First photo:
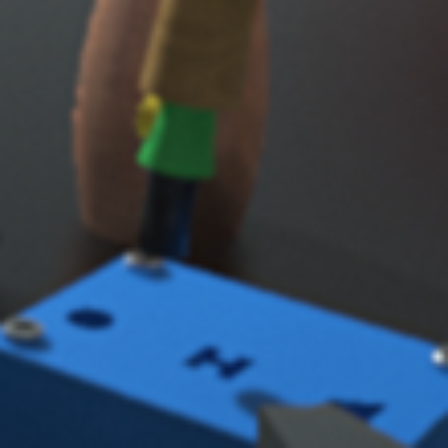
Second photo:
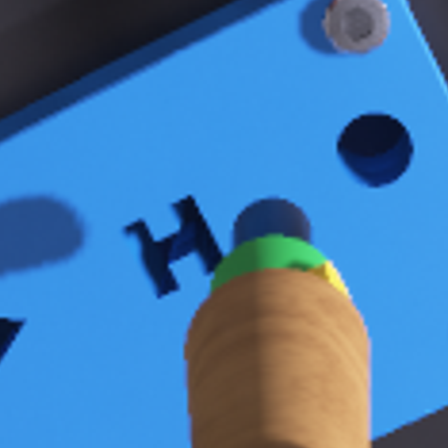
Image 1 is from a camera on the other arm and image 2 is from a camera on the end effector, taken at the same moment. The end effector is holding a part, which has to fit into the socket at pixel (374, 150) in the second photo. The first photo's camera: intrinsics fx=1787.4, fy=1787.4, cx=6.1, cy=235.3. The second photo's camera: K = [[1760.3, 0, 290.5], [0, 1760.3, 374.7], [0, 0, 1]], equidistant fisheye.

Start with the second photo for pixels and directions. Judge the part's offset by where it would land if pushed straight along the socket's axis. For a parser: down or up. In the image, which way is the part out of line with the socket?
down

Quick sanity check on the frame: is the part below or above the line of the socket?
Below

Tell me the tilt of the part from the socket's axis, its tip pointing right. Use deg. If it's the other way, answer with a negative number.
-1

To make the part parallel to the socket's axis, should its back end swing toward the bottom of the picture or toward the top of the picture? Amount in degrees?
8 deg up

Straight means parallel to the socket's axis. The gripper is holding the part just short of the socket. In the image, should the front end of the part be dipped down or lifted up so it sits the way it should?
down
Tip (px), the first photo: (159, 252)
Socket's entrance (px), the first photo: (90, 318)
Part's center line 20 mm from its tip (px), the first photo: (183, 131)
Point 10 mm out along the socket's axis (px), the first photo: (95, 263)
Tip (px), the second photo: (271, 232)
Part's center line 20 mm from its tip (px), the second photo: (275, 322)
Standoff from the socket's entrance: 15 mm
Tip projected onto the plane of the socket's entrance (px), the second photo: (273, 194)
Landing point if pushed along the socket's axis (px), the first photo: (150, 340)

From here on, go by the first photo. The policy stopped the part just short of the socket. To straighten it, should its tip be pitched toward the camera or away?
Its tip should be pitched away from the camera.
